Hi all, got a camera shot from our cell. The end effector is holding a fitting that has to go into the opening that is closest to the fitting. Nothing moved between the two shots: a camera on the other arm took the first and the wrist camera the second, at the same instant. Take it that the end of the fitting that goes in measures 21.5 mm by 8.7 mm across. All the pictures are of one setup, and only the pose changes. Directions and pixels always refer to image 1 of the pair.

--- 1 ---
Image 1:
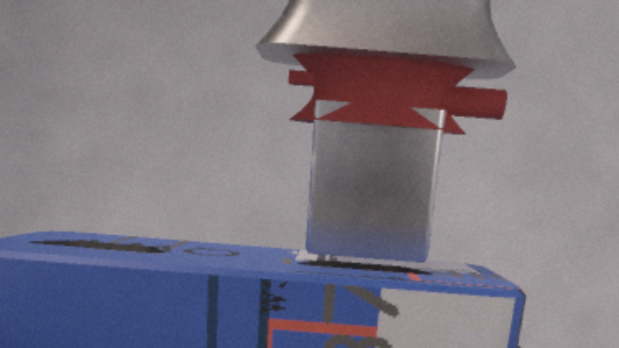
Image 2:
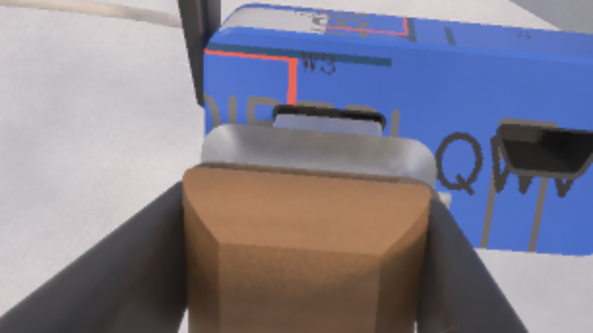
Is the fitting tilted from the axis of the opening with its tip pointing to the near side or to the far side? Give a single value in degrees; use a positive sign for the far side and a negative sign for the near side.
0
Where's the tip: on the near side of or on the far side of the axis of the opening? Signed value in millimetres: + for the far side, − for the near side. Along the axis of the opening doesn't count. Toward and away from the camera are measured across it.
0.0
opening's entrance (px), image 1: x=364, y=266
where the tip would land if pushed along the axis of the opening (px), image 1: x=364, y=266

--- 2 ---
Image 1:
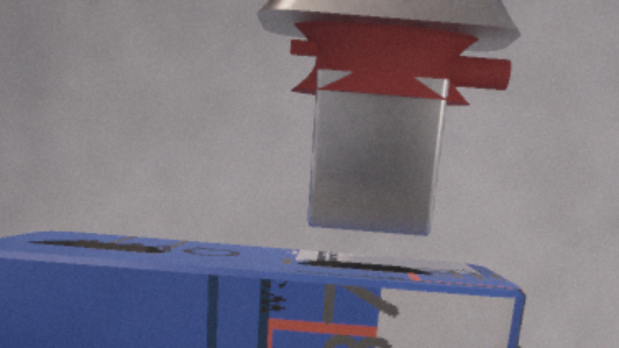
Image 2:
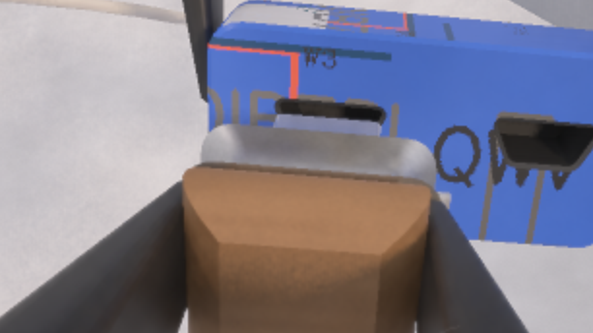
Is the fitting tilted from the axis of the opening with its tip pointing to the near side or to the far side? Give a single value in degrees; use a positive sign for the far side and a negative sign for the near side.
0
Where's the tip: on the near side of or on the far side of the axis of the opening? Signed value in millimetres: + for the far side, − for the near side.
0.1
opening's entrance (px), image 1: x=364, y=266
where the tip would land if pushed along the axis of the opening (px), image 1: x=364, y=266

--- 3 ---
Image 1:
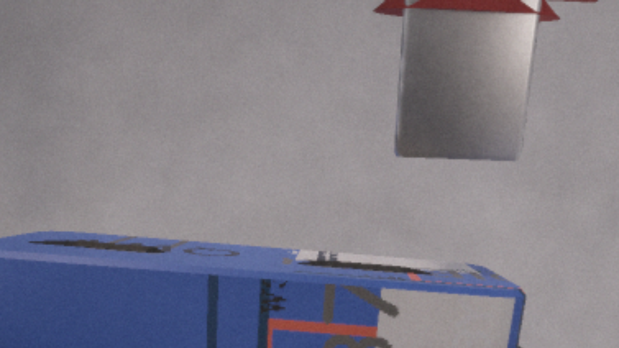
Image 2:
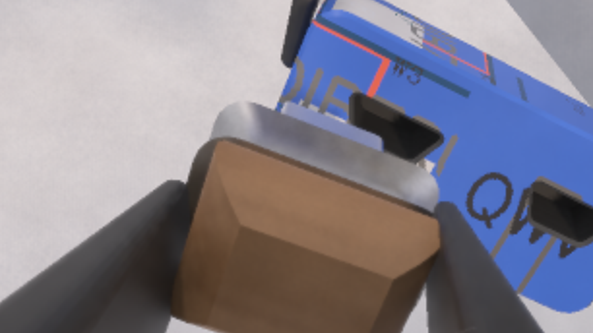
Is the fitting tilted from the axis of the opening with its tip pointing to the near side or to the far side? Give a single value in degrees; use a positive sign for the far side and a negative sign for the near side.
4
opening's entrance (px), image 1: x=364, y=266
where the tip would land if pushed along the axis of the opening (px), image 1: x=438, y=272

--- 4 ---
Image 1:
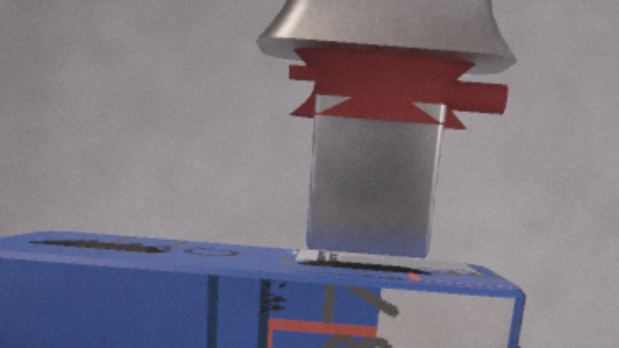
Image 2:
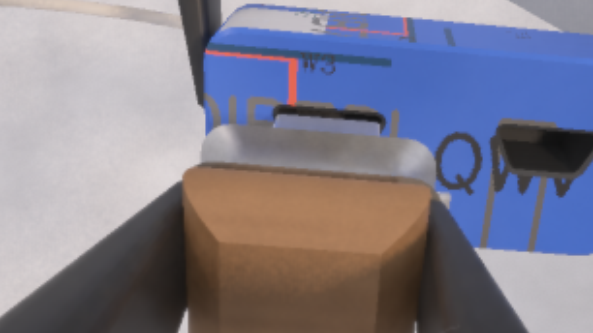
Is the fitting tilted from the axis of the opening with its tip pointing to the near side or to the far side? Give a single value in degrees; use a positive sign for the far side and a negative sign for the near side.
0
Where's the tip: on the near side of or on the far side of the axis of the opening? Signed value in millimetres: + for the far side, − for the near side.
-0.1
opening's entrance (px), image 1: x=364, y=266
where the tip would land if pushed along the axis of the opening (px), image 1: x=364, y=266

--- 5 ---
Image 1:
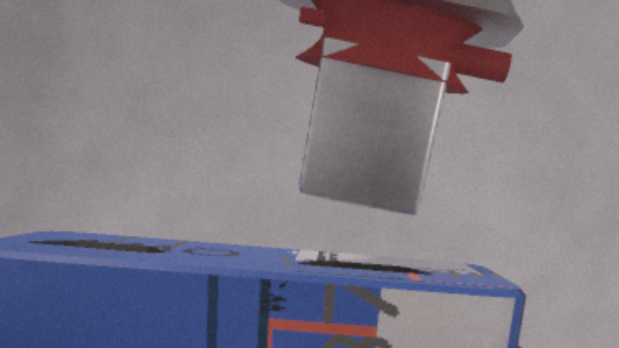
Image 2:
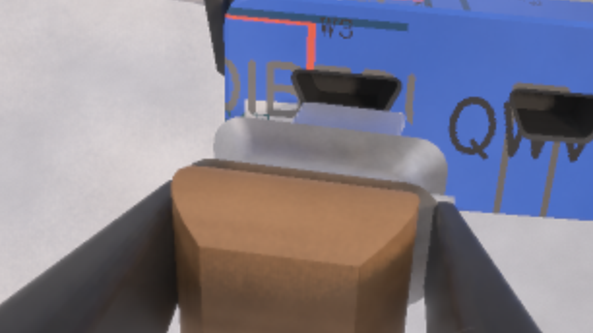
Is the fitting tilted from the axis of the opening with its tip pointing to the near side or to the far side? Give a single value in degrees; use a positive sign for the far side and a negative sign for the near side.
-3
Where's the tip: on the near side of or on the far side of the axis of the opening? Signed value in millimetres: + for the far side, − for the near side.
2.7
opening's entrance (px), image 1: x=364, y=266
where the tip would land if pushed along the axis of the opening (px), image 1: x=352, y=263

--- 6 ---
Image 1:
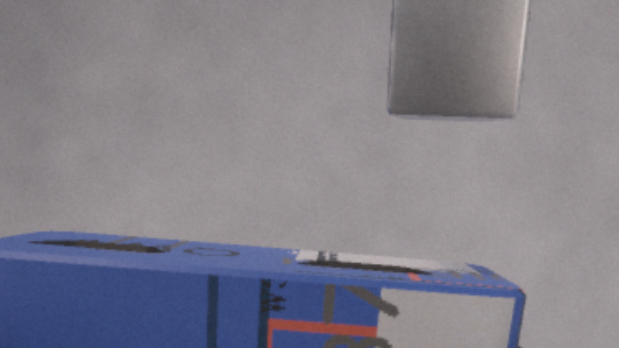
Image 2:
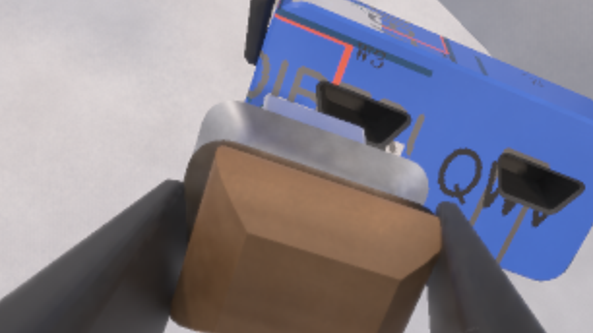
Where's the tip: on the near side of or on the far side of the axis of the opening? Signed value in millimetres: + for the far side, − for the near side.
-0.3
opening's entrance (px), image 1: x=364, y=266
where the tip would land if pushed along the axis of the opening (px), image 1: x=429, y=272
